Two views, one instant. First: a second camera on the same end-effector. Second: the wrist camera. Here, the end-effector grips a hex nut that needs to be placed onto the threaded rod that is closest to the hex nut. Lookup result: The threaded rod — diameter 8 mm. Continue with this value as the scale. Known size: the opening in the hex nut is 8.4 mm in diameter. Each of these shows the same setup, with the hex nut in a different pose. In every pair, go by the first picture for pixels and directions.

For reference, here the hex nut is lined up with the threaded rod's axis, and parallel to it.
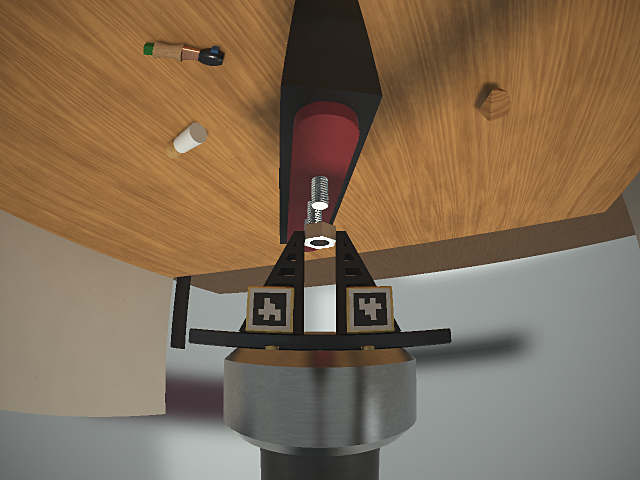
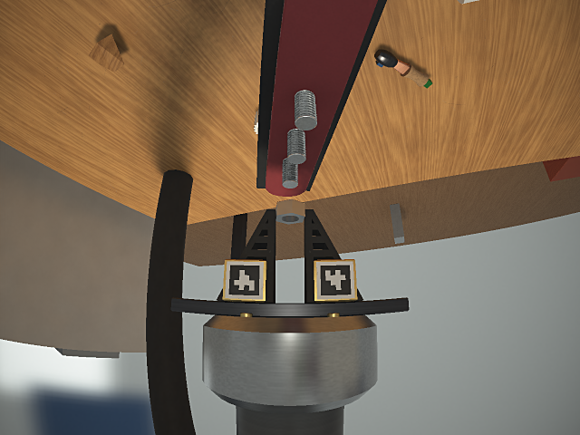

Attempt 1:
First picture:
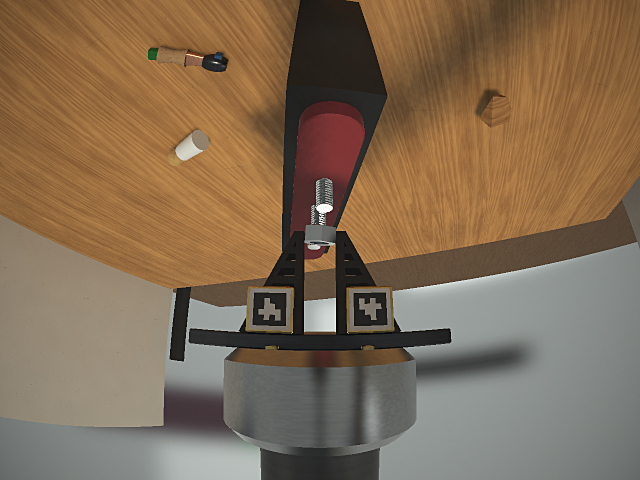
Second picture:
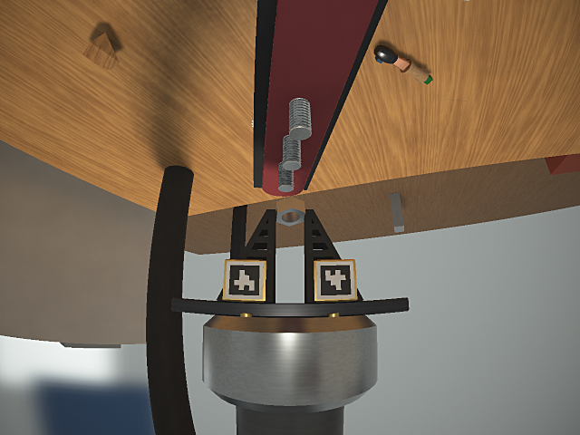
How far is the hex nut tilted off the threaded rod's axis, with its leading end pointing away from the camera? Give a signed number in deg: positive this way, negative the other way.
-15.6
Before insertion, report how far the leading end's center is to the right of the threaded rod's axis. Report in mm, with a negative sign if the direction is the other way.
-1.7
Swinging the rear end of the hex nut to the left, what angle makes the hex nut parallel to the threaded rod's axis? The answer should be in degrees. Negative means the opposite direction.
-4.7
